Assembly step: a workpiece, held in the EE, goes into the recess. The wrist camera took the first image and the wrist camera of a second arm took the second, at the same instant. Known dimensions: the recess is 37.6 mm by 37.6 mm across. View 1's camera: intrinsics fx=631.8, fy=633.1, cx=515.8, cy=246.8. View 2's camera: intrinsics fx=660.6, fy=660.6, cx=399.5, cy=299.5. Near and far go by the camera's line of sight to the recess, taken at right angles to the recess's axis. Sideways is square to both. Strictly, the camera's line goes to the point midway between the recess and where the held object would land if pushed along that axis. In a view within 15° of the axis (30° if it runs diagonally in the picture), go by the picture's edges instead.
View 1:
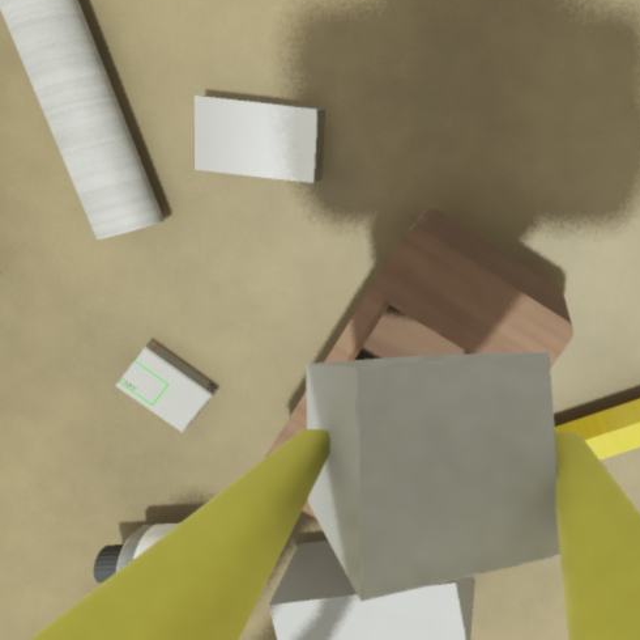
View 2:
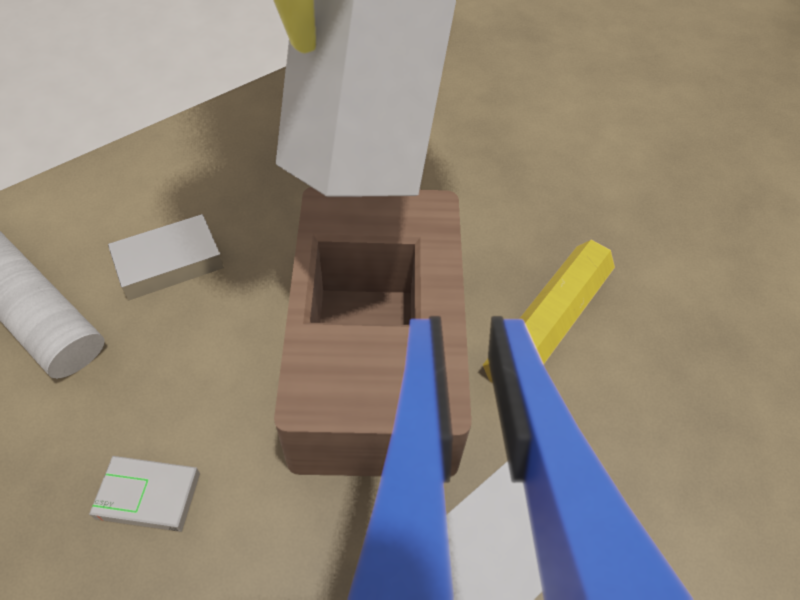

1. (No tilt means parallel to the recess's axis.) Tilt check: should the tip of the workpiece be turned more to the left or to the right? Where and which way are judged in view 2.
right
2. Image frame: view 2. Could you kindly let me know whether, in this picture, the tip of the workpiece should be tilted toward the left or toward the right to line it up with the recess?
The tip should be tilted toward the right.
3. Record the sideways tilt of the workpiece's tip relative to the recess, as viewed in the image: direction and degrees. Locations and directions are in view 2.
Left, 10°
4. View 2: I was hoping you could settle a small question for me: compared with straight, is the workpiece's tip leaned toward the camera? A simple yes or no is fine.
Yes
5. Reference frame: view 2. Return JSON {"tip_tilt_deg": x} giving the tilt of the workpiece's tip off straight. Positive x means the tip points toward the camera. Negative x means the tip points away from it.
{"tip_tilt_deg": 31}
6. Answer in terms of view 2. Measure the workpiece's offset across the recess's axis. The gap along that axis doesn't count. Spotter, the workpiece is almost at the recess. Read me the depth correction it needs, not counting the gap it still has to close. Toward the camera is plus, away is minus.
+6.6 mm
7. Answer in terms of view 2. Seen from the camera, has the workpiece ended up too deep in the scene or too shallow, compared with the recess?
Too deep
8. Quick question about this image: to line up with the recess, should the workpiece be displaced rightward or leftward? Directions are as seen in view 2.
It should be displaced rightward.
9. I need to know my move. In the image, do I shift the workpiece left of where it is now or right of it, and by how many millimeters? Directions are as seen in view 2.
Right of it, 5.2 mm
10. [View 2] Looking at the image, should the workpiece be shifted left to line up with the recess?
No
